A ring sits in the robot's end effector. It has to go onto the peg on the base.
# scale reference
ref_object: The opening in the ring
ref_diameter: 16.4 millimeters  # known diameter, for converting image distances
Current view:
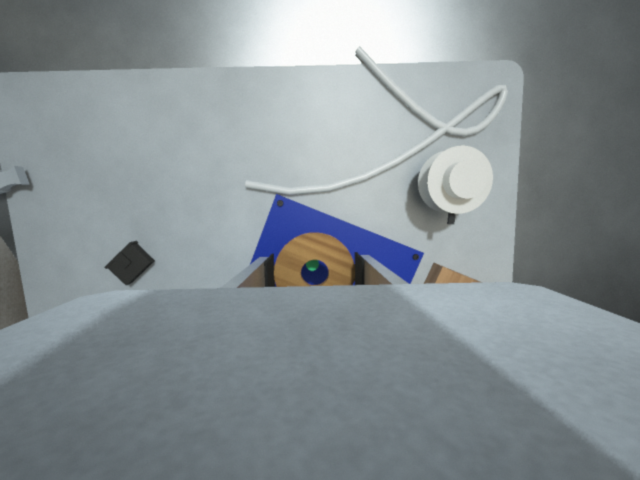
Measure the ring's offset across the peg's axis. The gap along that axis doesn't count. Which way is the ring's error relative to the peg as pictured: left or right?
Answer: Right
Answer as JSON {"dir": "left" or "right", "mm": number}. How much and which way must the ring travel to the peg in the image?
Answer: {"dir": "left", "mm": 1.3}
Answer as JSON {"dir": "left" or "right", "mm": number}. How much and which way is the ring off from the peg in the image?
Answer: {"dir": "right", "mm": 1.3}
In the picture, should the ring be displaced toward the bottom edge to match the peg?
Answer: No
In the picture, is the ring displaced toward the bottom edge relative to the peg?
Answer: Yes
